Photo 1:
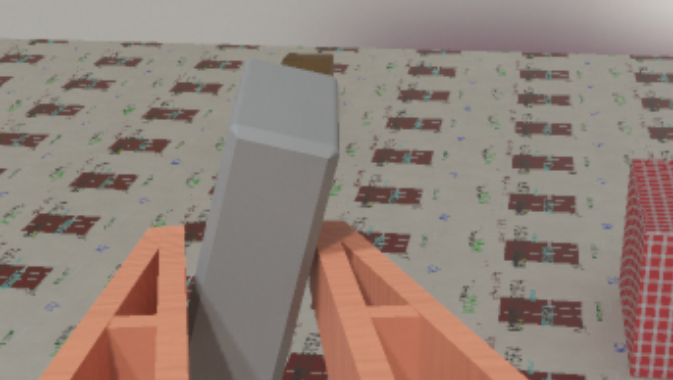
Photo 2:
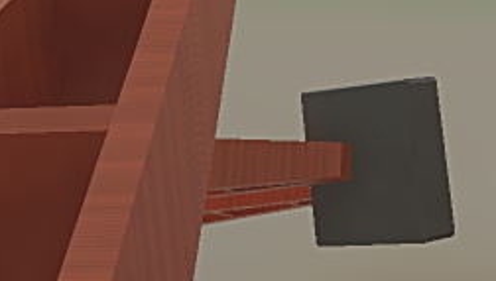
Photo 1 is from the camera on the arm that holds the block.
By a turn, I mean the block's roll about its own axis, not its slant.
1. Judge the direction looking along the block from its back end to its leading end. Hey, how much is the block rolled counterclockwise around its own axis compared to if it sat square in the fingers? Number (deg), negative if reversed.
-14
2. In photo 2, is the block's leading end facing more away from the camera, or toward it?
toward
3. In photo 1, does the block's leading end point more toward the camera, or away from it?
away
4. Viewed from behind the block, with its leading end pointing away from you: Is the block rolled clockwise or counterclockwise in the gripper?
clockwise
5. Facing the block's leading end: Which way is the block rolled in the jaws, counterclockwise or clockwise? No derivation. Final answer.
counterclockwise
